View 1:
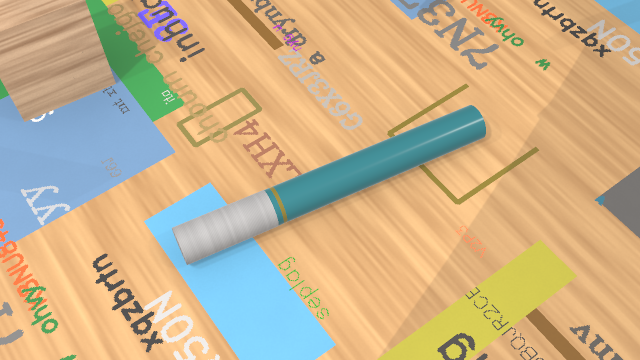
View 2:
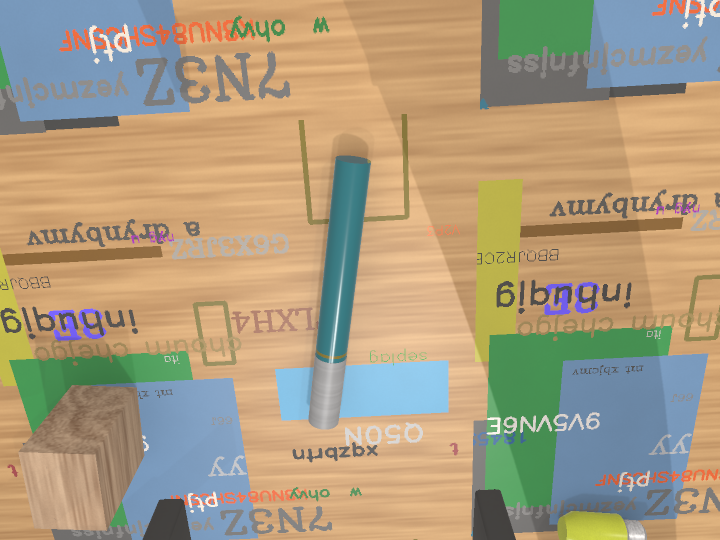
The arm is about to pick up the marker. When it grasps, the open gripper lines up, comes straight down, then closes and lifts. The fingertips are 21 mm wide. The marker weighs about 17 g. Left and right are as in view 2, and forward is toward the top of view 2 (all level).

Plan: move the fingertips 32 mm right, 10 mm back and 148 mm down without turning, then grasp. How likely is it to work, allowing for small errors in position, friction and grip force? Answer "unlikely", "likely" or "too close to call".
unlikely
